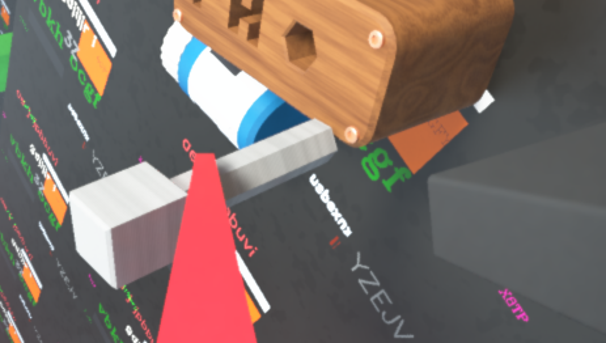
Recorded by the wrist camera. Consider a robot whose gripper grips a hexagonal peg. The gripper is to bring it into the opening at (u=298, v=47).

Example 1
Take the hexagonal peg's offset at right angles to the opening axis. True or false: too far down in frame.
True

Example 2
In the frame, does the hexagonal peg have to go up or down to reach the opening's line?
It has to go up in the frame.

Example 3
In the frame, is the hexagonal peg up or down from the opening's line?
It's down from the line in the frame.

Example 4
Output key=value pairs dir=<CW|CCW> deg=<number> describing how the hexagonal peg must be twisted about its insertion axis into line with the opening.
dir=CW deg=5

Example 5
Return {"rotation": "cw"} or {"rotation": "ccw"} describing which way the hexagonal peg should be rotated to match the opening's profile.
{"rotation": "cw"}

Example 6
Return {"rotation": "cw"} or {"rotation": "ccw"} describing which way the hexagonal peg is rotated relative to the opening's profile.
{"rotation": "ccw"}

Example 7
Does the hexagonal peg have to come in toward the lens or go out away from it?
out

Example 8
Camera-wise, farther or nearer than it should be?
Nearer

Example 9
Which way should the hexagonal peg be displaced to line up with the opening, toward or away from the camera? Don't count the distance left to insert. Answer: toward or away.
away

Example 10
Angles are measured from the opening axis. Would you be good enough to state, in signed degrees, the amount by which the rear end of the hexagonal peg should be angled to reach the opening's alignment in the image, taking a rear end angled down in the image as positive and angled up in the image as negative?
-3°

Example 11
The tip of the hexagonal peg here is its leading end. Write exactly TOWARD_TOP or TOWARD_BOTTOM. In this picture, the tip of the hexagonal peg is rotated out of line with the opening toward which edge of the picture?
TOWARD_TOP
